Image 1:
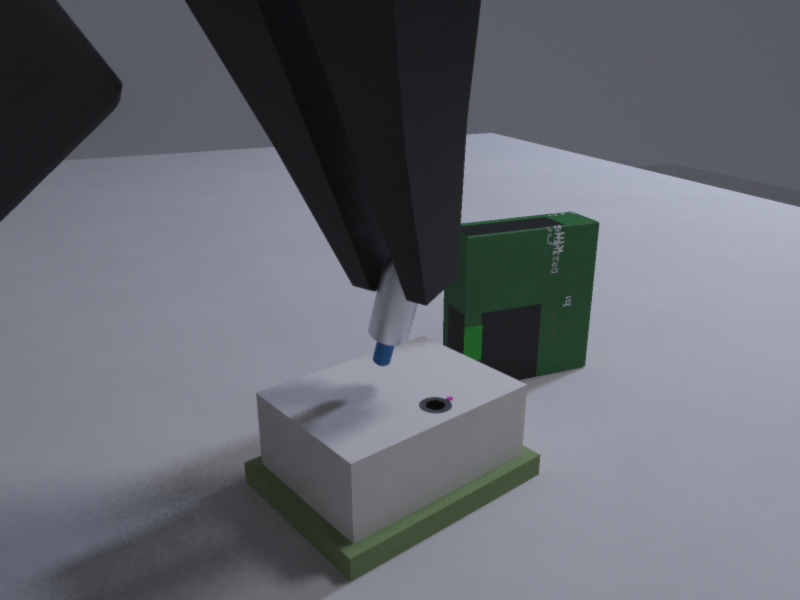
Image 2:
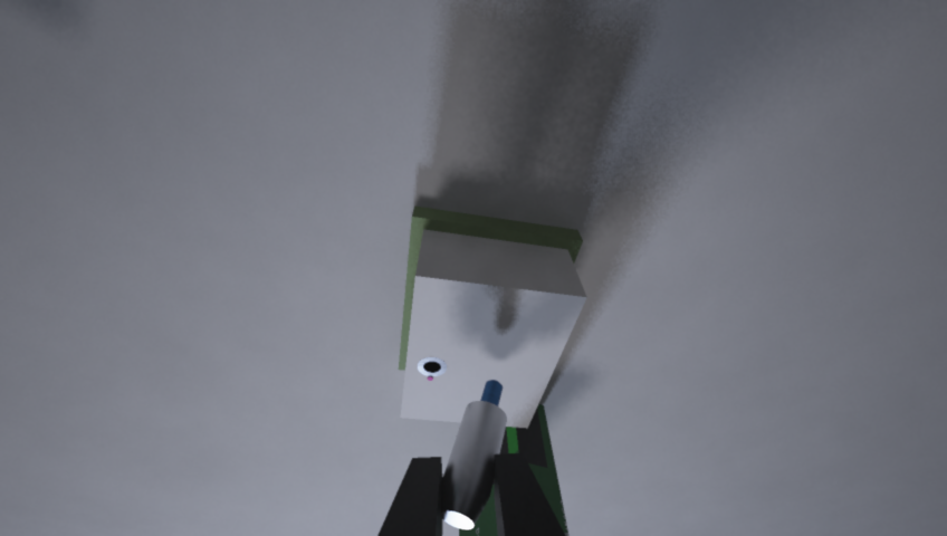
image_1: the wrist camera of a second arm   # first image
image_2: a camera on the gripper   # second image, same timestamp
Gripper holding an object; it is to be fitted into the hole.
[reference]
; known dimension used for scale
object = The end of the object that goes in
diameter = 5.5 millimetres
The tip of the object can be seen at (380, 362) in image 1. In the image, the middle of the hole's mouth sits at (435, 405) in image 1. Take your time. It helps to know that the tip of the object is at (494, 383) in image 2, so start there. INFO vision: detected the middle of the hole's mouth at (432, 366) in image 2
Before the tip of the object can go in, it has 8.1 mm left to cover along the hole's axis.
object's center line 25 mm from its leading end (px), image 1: (398, 293)
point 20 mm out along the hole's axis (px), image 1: (436, 342)
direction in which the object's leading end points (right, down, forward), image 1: [-0.21, 0.83, 0.52]
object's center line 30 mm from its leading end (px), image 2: (467, 481)
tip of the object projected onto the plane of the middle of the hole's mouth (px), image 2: (493, 363)
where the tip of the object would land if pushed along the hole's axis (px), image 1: (381, 386)

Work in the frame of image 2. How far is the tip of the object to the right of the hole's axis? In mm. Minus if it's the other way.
20

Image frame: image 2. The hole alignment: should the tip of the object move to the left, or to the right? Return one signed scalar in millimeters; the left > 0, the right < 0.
20

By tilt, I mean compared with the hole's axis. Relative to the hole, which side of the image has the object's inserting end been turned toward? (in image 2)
Right

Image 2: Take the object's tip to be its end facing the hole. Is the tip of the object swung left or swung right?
It's swung right.

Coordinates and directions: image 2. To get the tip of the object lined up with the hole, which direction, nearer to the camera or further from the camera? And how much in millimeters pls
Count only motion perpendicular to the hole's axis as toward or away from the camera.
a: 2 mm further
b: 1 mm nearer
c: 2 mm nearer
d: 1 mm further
a

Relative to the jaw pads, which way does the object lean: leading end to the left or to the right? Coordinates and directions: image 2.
right

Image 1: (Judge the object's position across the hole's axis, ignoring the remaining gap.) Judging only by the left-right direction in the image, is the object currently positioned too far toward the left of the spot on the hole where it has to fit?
Yes

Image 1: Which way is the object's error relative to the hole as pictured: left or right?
Left

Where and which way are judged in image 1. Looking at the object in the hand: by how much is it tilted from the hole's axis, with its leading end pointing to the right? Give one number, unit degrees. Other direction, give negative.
-12
